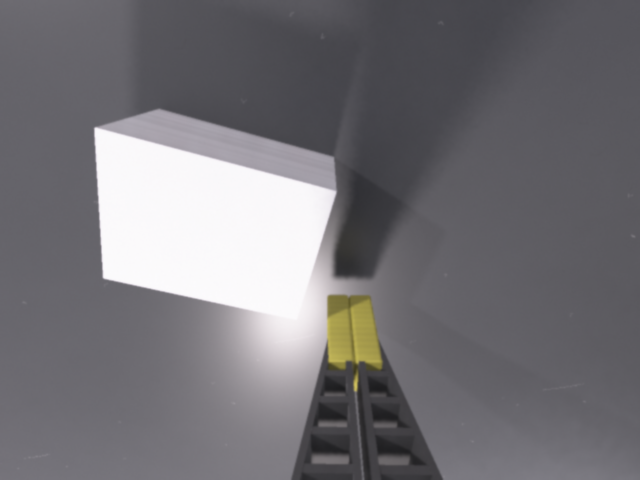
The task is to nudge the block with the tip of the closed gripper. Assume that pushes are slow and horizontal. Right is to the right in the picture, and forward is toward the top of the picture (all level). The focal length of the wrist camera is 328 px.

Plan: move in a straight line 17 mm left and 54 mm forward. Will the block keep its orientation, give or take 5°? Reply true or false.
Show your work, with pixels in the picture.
The push goes from (348, 308) to (305, 187).
In the picture, it goes mostly up.
The center of mass is at (227, 213). Projected to the push's height, it's at (229, 208).
The push's line passes right of the center of mass.
Pushing up, right of the center of mass, turns it counterclockwise.
Answer: false

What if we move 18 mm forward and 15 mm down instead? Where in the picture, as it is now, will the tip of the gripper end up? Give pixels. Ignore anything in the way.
(348, 255)

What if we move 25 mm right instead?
(406, 310)

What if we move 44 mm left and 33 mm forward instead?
(236, 241)
